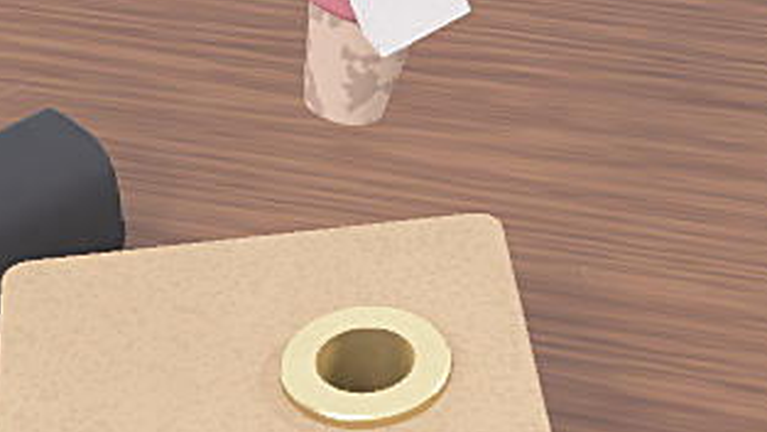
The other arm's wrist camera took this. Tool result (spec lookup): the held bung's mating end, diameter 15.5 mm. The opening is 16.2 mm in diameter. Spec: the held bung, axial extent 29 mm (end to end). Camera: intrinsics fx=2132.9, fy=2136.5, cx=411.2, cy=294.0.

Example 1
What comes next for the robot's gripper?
Swing the held bung's back end 16° left and 4° towards the camera, pivoting on its lower end. Then guide it straight in.
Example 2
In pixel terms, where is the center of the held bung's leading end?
[343, 103]
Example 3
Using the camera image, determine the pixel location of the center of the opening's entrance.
[365, 359]
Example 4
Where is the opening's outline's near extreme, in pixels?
[368, 393]
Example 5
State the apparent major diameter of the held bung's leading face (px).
81
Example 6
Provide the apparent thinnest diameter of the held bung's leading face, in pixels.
39
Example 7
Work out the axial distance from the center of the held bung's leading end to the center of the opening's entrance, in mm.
50
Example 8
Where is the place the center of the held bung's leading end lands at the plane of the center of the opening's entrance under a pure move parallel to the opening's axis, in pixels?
[365, 360]
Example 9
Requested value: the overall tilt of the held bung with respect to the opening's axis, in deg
16
